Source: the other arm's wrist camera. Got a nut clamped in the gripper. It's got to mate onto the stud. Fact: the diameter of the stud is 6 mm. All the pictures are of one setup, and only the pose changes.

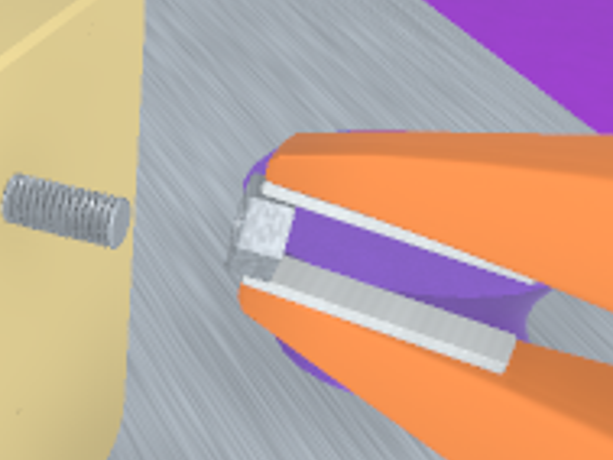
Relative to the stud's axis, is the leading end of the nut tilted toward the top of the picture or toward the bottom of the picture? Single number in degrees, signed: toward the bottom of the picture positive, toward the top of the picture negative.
-2
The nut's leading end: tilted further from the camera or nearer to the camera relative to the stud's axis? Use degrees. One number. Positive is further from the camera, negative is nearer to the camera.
-20
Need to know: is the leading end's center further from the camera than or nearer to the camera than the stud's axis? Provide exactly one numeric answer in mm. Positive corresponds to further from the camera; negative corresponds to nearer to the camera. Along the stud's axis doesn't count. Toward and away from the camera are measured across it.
+1
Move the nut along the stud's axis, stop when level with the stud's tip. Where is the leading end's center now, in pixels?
(130, 195)
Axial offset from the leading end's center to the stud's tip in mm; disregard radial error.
13 mm

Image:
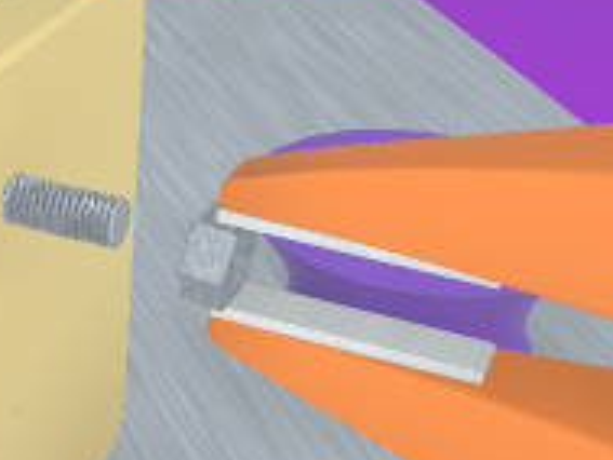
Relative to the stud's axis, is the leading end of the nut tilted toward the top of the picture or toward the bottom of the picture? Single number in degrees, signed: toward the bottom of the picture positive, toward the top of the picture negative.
-6
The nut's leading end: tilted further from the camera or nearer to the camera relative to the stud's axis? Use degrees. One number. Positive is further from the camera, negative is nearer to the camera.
-1
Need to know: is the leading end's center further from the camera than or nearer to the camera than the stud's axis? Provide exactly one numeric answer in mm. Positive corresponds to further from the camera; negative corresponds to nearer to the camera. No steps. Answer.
-3
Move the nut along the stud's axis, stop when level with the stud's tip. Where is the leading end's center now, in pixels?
(111, 226)
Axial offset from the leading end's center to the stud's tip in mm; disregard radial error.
10 mm

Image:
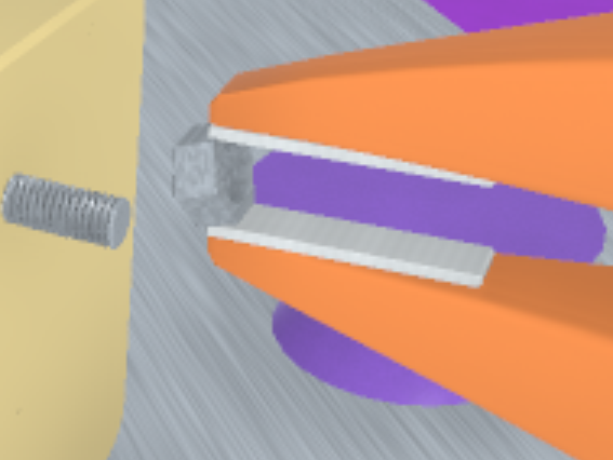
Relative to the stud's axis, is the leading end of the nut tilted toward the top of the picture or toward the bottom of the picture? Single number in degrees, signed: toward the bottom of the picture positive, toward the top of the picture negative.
+18
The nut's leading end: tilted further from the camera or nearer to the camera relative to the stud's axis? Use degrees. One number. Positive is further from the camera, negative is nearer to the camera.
+10
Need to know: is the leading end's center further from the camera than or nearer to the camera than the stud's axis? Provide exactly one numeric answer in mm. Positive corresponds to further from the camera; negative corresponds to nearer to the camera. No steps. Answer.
-2
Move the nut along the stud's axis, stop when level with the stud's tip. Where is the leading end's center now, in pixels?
(130, 163)
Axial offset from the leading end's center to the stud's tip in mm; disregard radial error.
7 mm

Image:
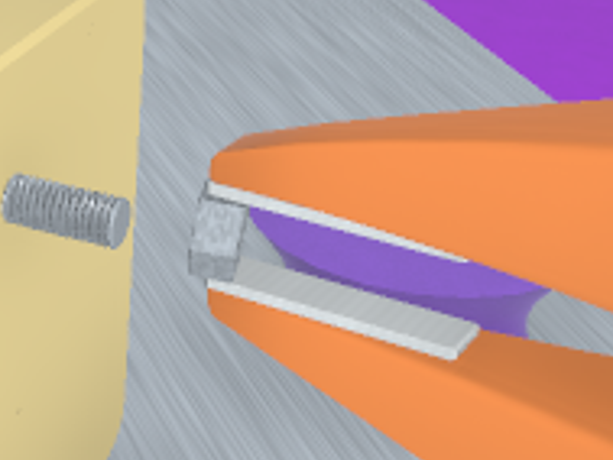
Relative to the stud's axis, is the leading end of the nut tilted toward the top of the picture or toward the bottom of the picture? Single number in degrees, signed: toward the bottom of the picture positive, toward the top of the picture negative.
+2
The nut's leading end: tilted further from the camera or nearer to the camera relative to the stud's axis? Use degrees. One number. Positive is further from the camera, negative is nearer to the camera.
-11
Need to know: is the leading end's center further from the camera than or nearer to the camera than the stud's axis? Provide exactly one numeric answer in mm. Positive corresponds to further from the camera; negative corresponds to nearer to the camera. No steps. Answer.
+3
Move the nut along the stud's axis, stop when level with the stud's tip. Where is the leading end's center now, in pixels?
(133, 210)
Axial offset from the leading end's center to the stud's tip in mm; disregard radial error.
8 mm

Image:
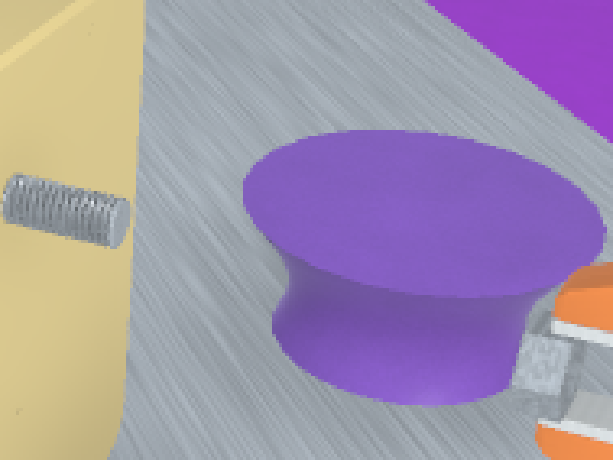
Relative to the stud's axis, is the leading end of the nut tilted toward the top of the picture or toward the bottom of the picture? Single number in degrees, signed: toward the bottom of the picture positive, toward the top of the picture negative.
0
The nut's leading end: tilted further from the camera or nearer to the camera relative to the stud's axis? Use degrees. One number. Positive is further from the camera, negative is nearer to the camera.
+7
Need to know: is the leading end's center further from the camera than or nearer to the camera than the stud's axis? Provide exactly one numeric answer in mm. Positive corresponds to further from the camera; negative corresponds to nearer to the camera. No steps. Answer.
+3
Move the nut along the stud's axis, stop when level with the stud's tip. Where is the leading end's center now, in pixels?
(121, 258)
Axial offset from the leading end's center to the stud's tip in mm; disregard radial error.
46 mm

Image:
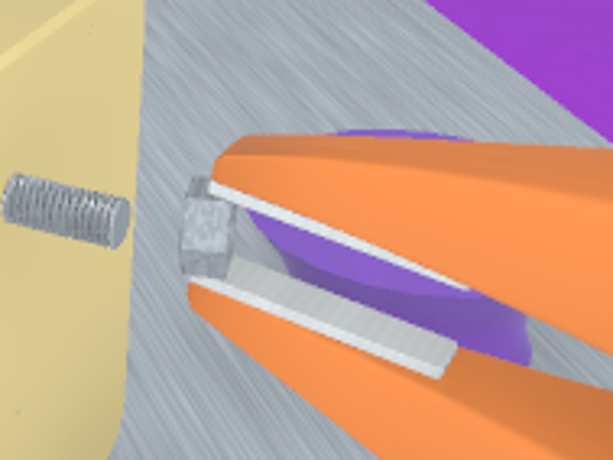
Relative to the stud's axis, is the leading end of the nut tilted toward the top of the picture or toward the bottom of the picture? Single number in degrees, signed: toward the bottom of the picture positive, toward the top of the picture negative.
+7
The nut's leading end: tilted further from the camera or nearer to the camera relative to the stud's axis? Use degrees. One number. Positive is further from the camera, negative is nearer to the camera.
-11
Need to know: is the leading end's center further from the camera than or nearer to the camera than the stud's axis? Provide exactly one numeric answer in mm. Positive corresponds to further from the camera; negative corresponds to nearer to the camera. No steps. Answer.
+3
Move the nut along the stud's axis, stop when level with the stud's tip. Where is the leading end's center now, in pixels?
(132, 212)
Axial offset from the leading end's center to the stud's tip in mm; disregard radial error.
7 mm
